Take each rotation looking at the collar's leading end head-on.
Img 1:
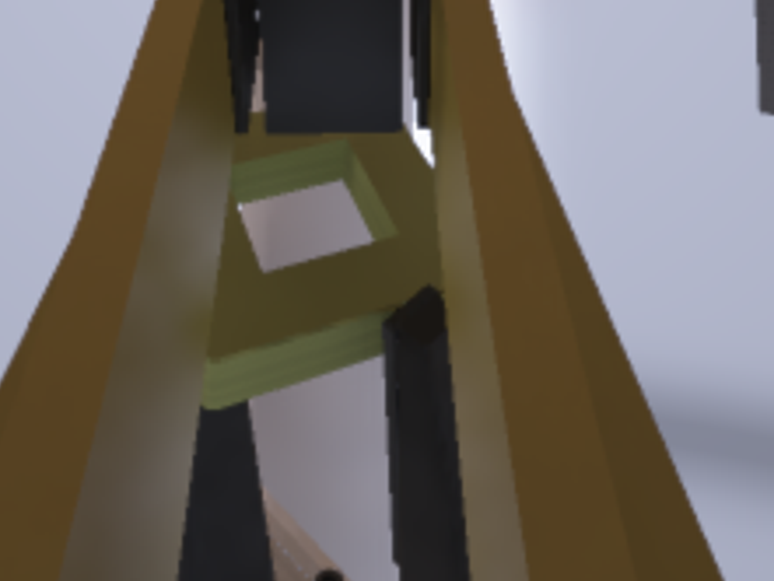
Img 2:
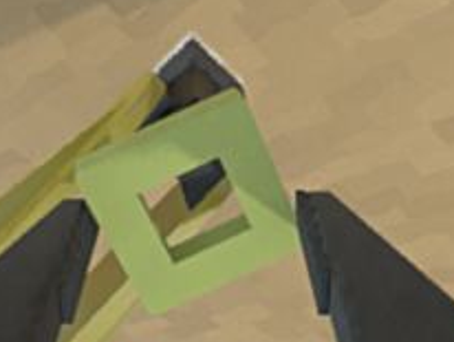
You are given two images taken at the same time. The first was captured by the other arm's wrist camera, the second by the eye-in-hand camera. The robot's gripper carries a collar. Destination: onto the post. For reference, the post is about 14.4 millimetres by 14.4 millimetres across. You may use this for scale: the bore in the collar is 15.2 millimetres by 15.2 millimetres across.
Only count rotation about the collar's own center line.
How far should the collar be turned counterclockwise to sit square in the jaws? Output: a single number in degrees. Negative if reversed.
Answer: 21
